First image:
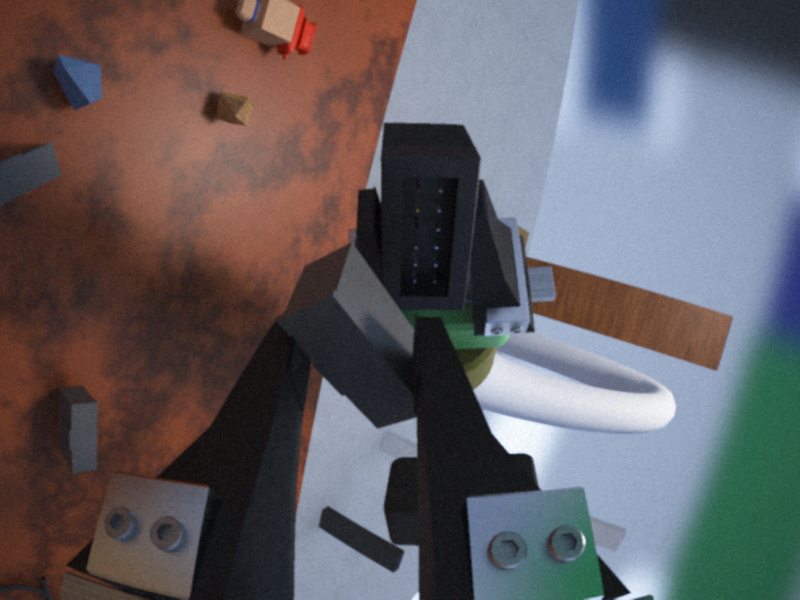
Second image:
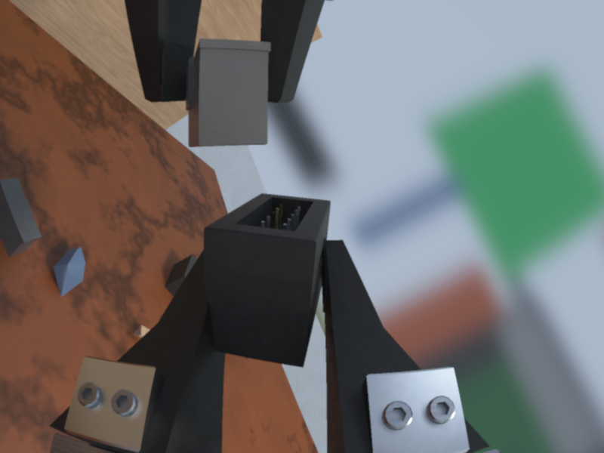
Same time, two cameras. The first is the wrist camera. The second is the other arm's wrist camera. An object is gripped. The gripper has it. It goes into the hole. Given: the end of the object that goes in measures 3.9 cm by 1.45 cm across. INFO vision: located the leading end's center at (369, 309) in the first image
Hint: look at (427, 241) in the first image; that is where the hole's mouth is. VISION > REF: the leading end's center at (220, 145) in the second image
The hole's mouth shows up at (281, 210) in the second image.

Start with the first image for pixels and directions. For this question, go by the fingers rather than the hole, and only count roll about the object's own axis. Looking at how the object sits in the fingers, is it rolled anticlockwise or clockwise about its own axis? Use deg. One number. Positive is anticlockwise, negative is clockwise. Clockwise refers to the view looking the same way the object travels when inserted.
30.7
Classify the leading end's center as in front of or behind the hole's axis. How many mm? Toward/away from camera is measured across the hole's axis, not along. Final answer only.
Behind, 10 mm
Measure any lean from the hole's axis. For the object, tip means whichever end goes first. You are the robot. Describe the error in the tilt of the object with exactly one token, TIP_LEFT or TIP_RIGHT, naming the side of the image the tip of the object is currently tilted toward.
TIP_RIGHT
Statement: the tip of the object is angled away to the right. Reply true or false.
true
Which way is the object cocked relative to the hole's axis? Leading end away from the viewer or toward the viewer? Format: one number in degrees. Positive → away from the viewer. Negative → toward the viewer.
0.8
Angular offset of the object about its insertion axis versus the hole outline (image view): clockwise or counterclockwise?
counterclockwise
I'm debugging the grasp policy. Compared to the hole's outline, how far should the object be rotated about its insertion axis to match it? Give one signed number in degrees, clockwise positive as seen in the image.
30.7°
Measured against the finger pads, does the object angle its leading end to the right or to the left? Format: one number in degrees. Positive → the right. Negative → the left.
4.5
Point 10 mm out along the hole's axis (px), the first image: (429, 260)
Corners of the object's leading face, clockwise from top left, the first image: (304, 265), (352, 241), (428, 349), (384, 365)
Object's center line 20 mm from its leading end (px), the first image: (359, 364)
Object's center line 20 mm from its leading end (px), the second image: (220, 71)
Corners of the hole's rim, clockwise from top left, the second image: (234, 223), (272, 197), (313, 201), (295, 231)
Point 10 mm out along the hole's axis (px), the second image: (283, 176)
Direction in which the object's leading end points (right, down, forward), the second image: [-0.01, 0.97, 0.24]
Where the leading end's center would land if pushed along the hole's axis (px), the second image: (217, 212)
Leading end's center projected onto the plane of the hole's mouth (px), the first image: (372, 271)
